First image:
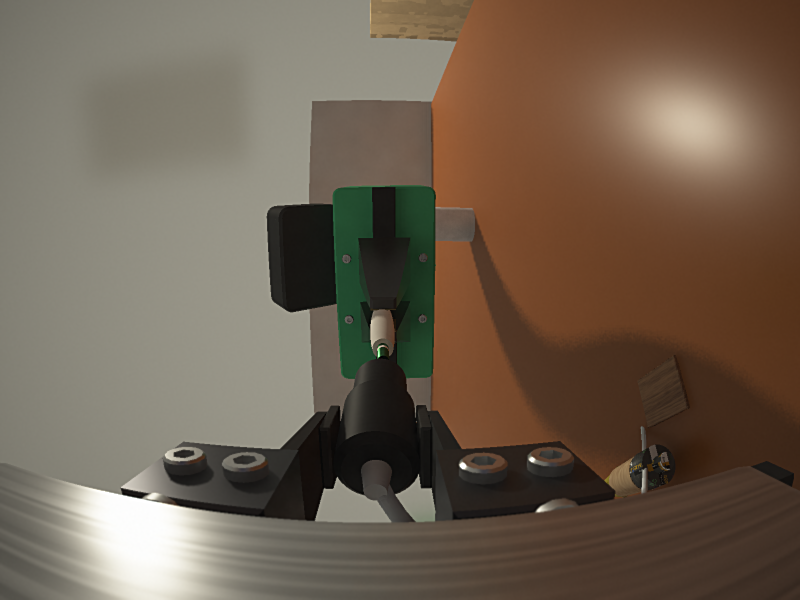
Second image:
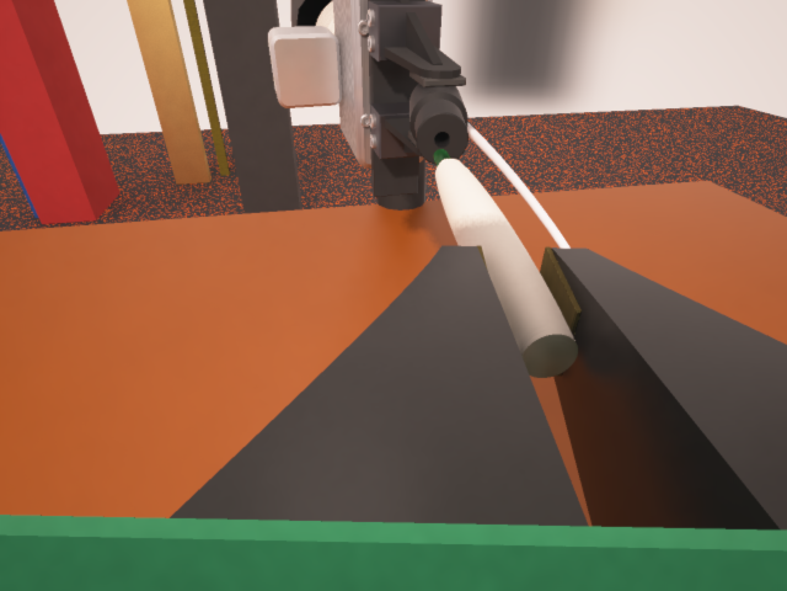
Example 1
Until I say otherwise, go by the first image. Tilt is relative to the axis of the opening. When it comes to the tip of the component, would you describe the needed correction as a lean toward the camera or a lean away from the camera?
Away

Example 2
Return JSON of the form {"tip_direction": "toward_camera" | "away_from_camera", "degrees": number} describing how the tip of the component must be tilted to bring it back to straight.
{"tip_direction": "away_from_camera", "degrees": 6}

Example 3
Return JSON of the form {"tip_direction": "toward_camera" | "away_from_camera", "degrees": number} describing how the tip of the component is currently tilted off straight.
{"tip_direction": "toward_camera", "degrees": 6}

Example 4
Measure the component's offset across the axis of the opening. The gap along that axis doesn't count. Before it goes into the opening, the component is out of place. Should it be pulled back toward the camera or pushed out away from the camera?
Pushed out

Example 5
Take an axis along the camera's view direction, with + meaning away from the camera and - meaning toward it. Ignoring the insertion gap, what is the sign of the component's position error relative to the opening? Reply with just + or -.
-

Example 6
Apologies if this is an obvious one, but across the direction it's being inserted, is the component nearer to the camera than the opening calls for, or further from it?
nearer
